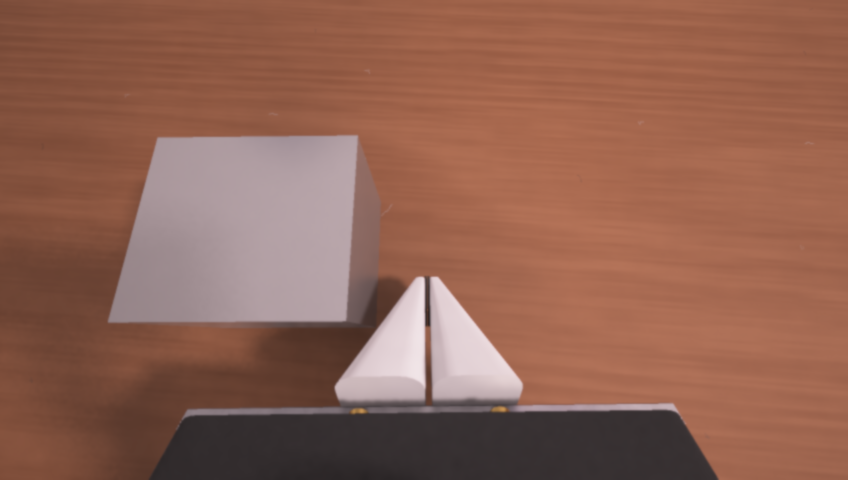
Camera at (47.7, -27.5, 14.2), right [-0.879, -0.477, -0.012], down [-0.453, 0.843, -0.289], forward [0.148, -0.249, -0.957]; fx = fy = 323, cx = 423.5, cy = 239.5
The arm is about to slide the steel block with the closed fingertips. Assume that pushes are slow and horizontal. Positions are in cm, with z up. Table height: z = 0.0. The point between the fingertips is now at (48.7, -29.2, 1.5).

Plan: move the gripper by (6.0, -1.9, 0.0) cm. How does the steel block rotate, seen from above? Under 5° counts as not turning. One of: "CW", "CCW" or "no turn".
CCW

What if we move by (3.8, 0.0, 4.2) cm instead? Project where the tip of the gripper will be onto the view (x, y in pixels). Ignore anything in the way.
(309, 199)
